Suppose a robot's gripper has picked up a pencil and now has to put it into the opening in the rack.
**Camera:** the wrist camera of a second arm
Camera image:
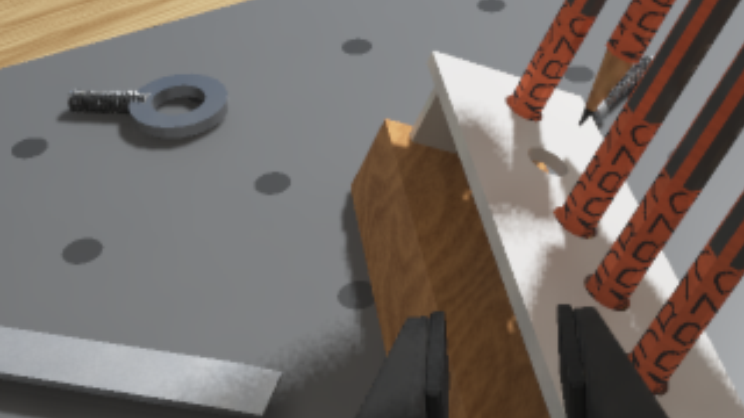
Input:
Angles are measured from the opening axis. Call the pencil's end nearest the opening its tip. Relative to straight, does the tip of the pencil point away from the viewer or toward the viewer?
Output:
toward
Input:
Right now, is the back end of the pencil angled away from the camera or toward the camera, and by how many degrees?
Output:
Away from the camera, 4 degrees
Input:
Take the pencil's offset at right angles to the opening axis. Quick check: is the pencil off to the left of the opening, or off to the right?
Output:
It's off to the right.
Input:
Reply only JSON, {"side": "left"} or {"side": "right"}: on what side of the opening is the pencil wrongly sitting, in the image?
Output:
{"side": "right"}
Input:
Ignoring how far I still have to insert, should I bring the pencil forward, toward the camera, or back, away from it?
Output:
I should bring it forward.
